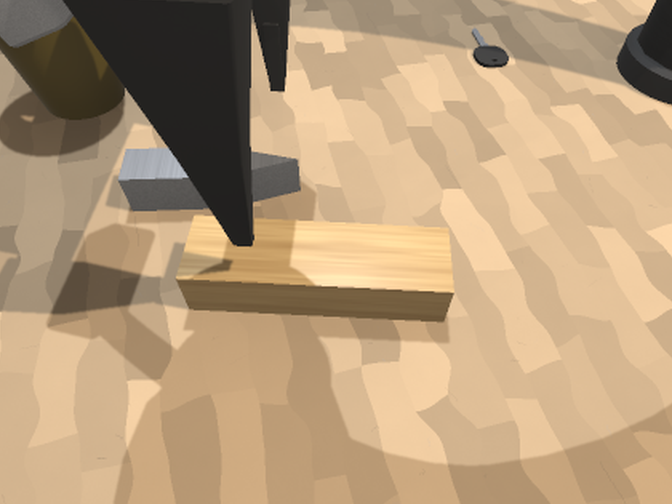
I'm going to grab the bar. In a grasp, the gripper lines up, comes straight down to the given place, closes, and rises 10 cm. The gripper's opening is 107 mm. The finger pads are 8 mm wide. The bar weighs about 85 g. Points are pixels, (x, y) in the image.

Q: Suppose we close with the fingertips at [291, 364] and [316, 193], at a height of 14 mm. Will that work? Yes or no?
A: Yes
